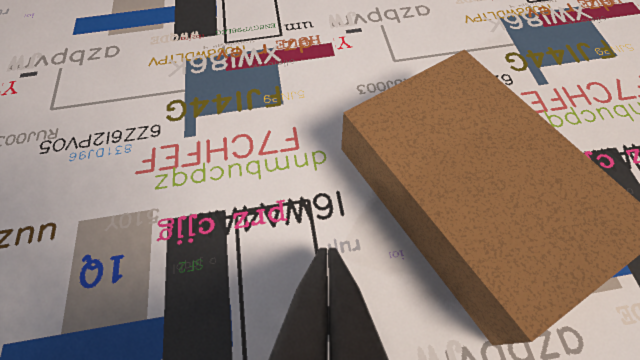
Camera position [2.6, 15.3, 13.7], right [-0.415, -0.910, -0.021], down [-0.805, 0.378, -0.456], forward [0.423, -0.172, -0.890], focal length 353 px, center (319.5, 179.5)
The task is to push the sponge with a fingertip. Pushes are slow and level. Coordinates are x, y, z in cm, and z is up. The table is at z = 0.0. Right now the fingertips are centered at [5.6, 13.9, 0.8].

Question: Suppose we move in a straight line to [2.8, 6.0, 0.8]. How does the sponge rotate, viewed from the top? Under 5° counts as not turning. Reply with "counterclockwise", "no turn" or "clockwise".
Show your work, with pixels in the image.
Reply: The push goes from [327, 258] to [552, 237].
In the image, it goes mostly right.
The center of mass is at [477, 182]. Projected to the push's height, it's at [472, 187].
The push's line passes below the center of mass.
Pushing right, below the center of mass, turns it counterclockwise.
Answer: counterclockwise
